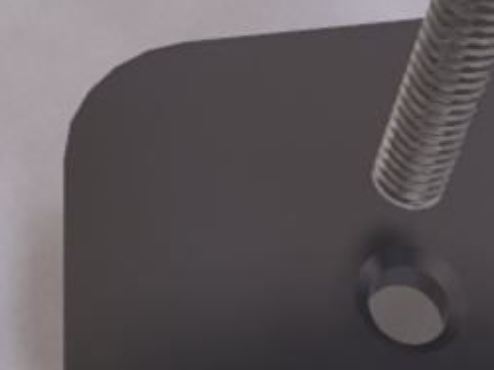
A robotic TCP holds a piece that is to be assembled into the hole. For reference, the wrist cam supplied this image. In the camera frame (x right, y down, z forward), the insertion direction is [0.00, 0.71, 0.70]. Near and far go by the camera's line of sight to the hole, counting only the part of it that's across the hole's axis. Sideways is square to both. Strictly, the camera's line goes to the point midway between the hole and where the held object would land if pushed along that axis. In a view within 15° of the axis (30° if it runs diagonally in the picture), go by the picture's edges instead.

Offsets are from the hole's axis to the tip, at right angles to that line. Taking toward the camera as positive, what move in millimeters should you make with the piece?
8.4 mm
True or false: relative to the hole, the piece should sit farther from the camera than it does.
False
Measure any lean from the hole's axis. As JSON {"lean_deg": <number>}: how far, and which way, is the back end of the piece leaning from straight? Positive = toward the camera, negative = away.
{"lean_deg": -9}
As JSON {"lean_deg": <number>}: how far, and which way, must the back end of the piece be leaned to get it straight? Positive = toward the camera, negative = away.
{"lean_deg": 9}
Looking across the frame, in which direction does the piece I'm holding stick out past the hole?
To the left.
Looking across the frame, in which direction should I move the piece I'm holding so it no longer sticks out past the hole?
To the right.
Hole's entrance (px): (410, 297)
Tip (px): (406, 182)
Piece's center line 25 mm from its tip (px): (472, 9)
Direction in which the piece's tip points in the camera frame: [-0.13, 0.79, 0.60]
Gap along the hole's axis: 0.0082 m
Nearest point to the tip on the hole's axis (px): (421, 260)
